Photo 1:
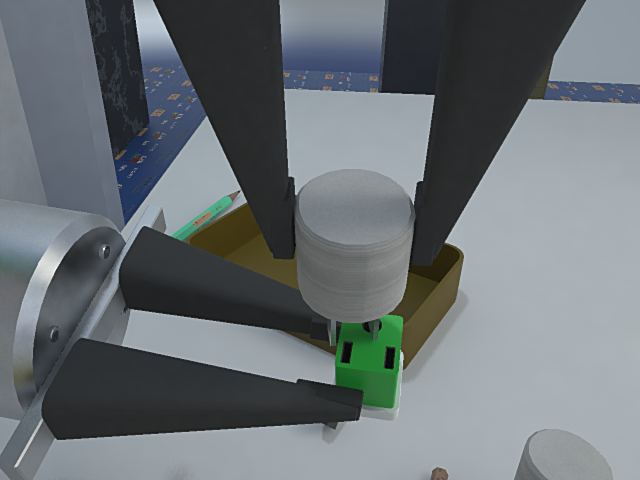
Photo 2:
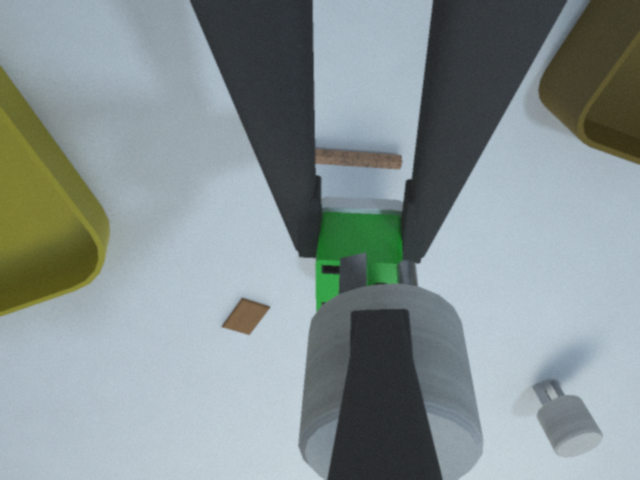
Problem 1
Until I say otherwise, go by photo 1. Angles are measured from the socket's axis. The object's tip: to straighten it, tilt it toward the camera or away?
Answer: Away, by 2°.
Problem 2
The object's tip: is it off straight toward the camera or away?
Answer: Toward, by 2°.
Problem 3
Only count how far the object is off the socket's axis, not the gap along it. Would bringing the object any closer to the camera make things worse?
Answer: No
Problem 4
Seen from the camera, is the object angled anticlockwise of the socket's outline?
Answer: Yes
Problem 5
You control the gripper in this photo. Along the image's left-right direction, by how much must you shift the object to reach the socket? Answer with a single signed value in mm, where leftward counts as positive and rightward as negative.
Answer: -6.5 mm
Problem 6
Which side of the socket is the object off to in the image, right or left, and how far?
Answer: Left, 6.5 mm
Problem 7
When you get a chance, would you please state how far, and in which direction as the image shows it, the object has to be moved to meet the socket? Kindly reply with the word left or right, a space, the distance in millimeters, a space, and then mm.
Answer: right 6.5 mm
